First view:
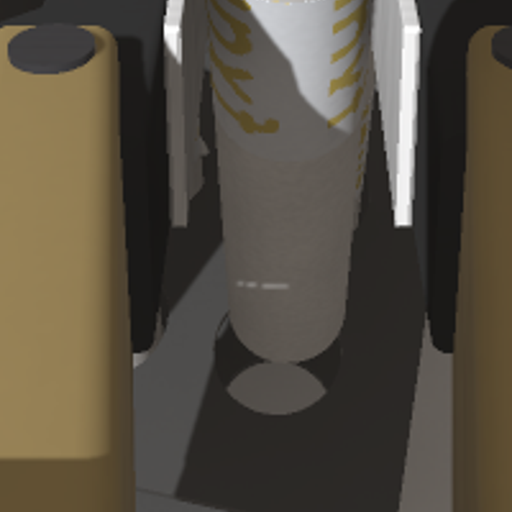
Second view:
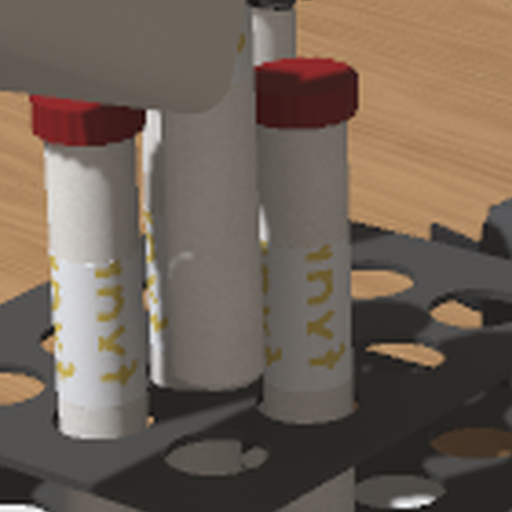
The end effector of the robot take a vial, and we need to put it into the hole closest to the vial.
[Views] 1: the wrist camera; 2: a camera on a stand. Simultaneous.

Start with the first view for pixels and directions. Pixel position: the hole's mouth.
(277, 349)
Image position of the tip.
(287, 308)
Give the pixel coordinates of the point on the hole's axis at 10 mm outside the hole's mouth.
(277, 315)
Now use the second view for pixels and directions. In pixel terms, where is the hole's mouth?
(216, 452)
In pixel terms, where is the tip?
(219, 374)
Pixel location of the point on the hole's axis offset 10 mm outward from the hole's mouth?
(214, 388)
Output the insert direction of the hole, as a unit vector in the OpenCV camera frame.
[0.07, 0.89, 0.45]
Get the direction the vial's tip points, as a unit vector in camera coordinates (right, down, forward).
[0.07, 0.90, 0.44]
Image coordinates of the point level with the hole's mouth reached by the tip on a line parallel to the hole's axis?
(222, 454)
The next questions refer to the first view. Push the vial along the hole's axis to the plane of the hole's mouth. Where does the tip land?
(285, 351)
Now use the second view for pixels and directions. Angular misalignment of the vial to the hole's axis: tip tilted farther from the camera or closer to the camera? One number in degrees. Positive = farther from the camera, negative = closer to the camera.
-1
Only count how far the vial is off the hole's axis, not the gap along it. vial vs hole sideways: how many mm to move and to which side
0.8 mm, left
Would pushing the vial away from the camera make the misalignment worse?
No
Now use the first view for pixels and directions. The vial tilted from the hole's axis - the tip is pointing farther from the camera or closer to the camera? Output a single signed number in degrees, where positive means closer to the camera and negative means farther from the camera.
0
